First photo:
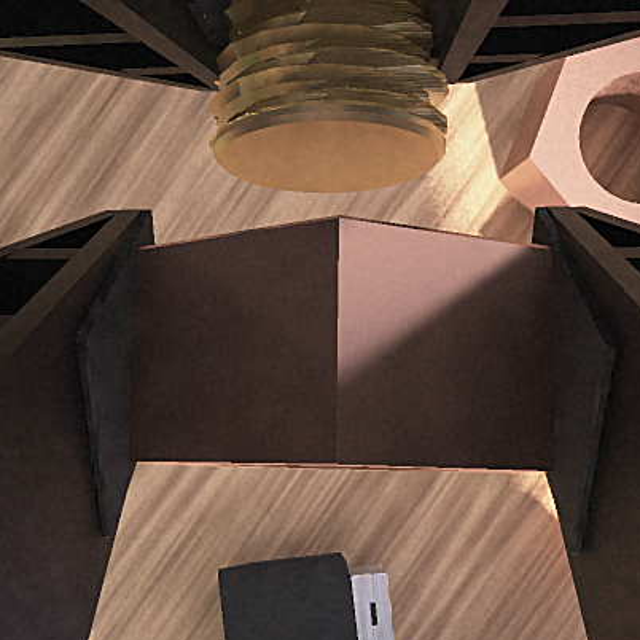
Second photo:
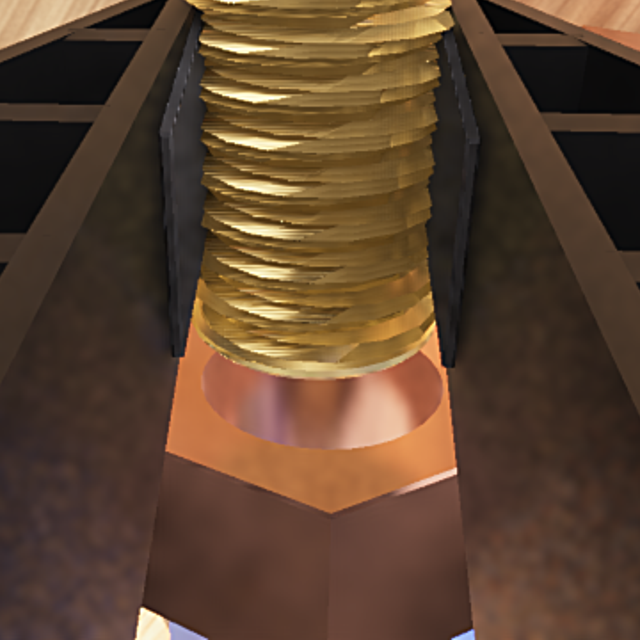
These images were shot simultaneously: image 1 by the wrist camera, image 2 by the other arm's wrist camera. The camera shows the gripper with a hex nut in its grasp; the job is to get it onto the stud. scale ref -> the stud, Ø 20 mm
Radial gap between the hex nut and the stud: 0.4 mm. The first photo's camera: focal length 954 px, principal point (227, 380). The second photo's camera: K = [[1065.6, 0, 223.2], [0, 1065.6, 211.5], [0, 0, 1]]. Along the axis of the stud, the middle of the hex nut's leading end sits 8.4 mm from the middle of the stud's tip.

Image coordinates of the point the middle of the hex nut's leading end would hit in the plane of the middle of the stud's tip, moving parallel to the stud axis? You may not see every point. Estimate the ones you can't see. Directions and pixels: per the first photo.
(339, 178)

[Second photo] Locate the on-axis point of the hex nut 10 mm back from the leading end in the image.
(319, 473)

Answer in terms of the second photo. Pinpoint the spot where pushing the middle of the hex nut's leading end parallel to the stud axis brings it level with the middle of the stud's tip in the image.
(323, 292)

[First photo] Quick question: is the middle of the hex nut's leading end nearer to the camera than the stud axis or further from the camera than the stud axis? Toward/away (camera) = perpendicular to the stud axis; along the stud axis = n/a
further

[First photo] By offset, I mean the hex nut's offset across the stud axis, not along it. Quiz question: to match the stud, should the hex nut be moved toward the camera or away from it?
Toward it

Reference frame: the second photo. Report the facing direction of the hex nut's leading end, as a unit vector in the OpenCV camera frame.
[-0.02, -0.92, -0.39]

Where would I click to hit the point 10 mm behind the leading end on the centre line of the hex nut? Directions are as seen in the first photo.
(336, 386)

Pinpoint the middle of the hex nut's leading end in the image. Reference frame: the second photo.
(321, 378)

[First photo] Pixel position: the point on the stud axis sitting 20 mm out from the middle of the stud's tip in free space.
(324, 400)

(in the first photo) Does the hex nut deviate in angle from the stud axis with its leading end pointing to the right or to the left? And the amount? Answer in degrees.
0°

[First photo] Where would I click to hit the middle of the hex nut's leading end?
(338, 271)

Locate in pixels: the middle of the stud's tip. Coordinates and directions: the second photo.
(312, 319)

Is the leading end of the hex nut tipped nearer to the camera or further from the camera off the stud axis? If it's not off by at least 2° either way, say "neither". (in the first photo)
neither

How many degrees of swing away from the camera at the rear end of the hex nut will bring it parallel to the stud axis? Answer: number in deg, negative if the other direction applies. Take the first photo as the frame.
0

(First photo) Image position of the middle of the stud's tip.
(327, 160)

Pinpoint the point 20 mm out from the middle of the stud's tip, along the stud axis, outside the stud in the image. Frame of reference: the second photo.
(309, 522)
